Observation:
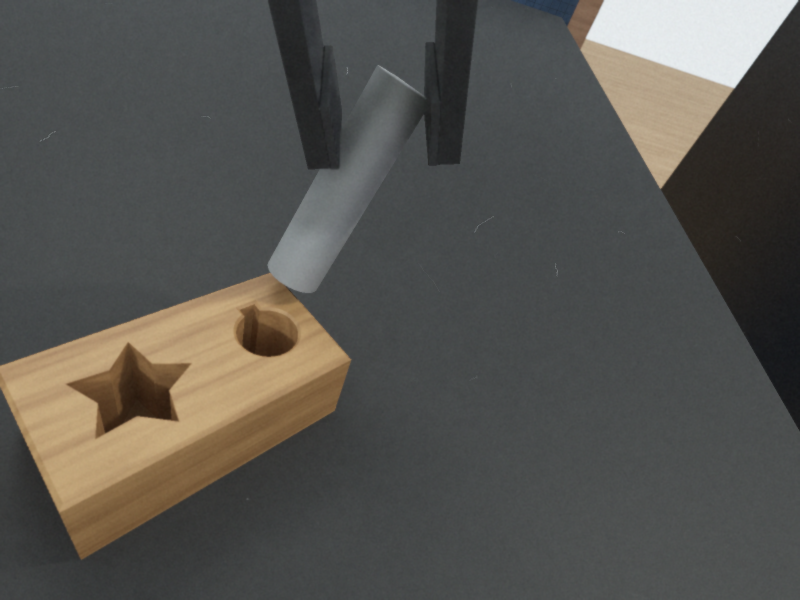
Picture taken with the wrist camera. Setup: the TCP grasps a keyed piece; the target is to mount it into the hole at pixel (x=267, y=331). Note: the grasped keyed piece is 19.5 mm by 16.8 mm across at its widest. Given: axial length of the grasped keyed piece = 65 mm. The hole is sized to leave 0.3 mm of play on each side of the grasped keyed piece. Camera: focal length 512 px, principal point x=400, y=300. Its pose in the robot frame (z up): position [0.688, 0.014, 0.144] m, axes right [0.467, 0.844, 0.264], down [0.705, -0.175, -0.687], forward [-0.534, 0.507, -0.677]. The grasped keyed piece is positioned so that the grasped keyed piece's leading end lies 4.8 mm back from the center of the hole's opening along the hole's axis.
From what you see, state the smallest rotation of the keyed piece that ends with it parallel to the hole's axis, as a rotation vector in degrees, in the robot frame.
[24, 6, 0]

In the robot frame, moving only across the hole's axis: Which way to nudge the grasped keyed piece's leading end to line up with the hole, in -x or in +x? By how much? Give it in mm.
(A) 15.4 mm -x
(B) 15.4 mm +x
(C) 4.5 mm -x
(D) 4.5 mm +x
B

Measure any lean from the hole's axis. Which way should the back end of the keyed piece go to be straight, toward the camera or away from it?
Toward the camera, by 16°.

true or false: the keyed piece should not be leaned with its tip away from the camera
false

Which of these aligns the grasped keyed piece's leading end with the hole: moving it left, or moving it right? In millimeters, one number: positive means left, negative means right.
4.7

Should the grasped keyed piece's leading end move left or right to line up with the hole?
Left

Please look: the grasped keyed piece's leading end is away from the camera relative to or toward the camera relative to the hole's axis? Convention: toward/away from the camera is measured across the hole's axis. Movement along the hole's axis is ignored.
Away

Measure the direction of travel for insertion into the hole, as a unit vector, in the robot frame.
[0.00, 0.00, -1.00]

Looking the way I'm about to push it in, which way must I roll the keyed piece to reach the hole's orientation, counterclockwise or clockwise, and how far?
Counterclockwise, 39°.

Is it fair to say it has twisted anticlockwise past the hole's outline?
No

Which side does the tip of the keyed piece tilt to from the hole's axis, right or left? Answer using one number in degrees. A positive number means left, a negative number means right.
18

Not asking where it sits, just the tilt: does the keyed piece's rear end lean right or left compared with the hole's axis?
Right
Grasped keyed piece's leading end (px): x=293, y=275
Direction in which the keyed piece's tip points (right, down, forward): [-0.53, 0.77, 0.36]
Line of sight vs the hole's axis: 41 degrees
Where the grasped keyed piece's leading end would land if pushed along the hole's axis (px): x=291, y=286
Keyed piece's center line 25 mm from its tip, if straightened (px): x=304, y=210
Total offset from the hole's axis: 20.0 mm
